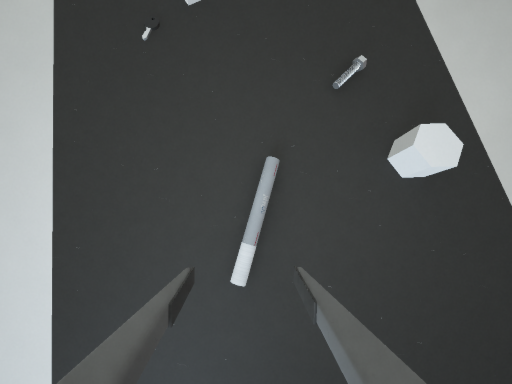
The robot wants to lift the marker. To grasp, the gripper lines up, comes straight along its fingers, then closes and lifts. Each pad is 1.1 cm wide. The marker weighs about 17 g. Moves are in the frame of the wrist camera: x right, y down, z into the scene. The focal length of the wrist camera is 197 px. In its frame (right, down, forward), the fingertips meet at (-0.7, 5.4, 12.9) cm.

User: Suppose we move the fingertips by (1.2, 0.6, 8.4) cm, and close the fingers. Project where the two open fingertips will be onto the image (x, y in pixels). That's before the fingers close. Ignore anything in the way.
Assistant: (229, 247) and (289, 247)

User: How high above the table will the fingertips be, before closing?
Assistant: 0.4 cm

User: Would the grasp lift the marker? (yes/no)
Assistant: yes

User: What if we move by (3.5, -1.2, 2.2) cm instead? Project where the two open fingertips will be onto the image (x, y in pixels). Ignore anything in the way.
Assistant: (249, 247) and (333, 247)

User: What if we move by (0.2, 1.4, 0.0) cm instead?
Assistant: (197, 296) and (296, 295)

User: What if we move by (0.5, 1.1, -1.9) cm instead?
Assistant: (193, 309) and (308, 307)

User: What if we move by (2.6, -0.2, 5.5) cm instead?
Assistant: (241, 248) and (310, 248)

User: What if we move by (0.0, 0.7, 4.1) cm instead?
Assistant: (209, 262) and (284, 262)

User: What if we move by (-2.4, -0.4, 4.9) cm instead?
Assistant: (185, 247) and (257, 247)

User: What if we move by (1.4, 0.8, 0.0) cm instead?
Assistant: (216, 287) and (315, 286)

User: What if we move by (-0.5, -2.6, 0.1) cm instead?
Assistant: (187, 234) and (286, 234)
